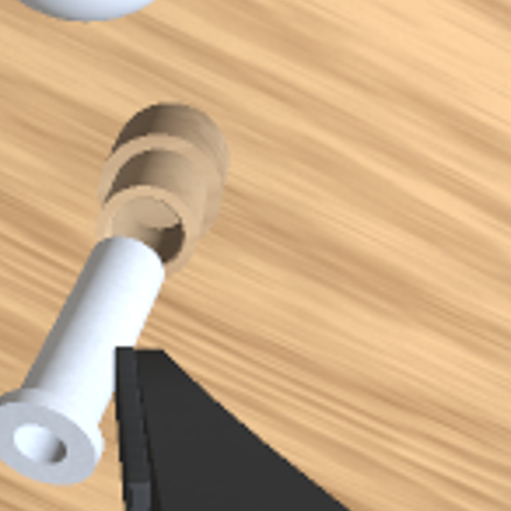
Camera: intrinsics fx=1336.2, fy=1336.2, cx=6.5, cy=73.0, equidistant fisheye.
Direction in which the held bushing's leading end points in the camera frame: [0.37, -0.52, 0.77]
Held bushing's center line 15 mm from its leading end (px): (84, 354)
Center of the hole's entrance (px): (145, 234)

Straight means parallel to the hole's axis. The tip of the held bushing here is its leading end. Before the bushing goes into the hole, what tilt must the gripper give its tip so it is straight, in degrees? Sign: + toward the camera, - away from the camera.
-20°

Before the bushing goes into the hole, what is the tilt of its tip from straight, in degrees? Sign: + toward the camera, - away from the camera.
+20°
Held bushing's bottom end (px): (127, 266)

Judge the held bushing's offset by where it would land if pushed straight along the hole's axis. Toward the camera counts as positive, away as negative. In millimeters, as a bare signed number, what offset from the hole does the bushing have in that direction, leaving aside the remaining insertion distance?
0.8

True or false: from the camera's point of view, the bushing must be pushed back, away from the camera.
True

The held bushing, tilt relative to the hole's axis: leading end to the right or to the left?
Right

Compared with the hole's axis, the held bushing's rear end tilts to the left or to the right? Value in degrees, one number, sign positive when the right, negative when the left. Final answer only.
-4
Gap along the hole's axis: 12.9 mm
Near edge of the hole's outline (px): (157, 201)
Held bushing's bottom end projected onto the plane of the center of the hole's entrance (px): (141, 226)
